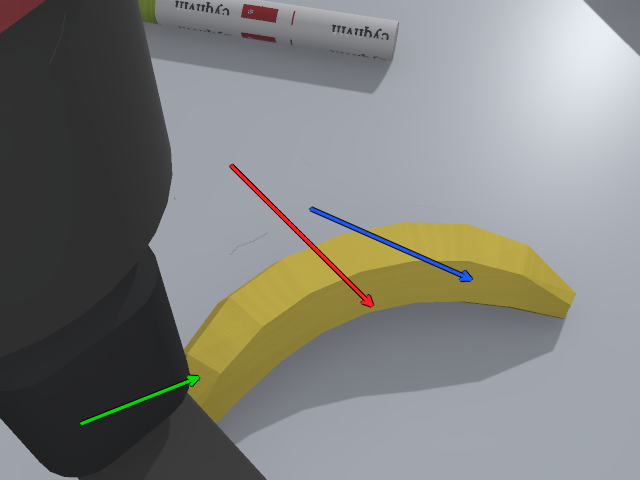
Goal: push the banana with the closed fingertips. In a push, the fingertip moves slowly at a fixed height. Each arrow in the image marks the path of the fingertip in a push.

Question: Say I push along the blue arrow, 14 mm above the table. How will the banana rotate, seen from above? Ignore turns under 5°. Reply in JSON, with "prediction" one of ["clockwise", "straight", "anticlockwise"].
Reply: {"prediction": "clockwise"}

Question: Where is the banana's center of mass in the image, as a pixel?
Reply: (357, 294)
